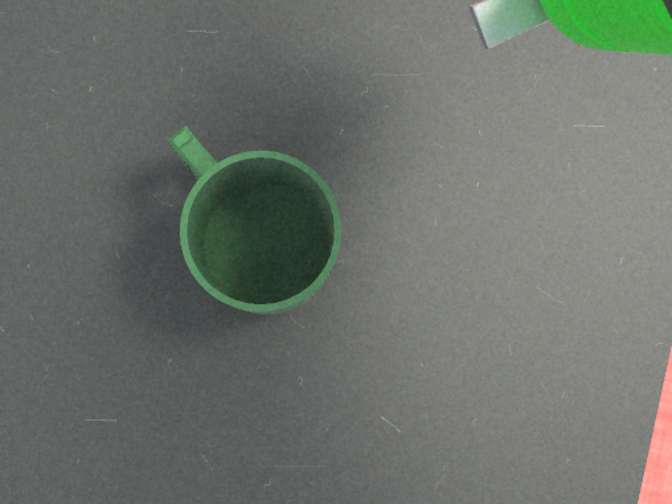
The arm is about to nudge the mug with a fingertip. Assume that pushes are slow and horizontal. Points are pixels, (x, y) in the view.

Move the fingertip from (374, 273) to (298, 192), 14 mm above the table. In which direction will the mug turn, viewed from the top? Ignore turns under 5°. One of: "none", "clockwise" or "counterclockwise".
counterclockwise
